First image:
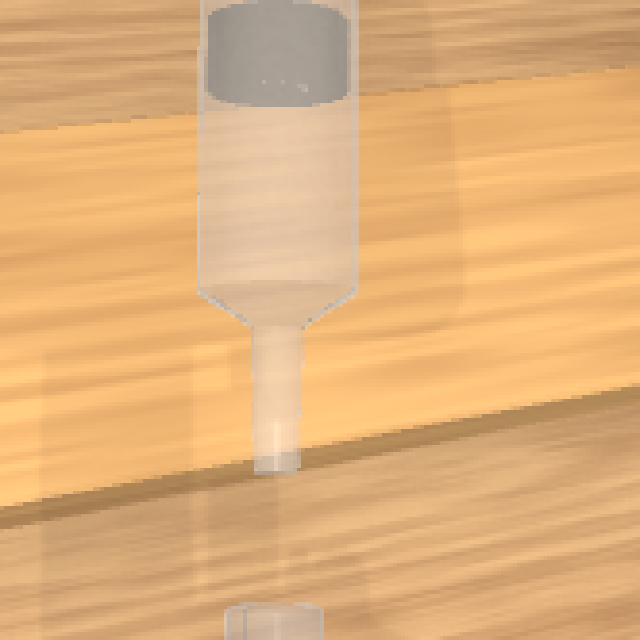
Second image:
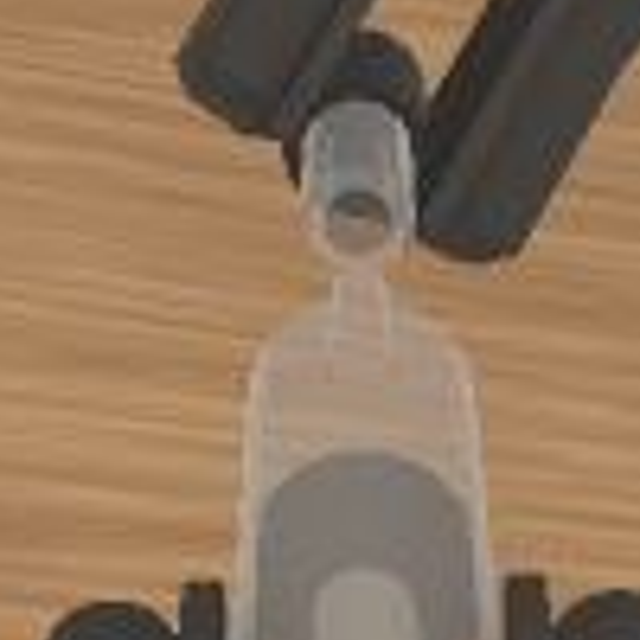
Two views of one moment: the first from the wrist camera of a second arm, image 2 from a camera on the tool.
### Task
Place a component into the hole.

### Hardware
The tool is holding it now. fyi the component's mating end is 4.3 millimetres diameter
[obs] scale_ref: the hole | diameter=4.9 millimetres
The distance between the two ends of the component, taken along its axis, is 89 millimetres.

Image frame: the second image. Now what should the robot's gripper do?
It's lined up and straight, so slide it straight in.
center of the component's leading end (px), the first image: (276, 472)
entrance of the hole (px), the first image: (275, 605)
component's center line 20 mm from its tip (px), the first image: (277, 228)
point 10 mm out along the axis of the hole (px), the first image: (276, 478)
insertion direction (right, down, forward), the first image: [0.00, 0.98, -0.18]
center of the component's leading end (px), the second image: (359, 290)
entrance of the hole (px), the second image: (358, 222)
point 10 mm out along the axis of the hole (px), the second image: (359, 286)
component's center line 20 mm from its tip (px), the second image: (361, 443)
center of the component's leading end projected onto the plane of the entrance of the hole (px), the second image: (358, 222)
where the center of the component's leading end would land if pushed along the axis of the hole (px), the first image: (275, 605)
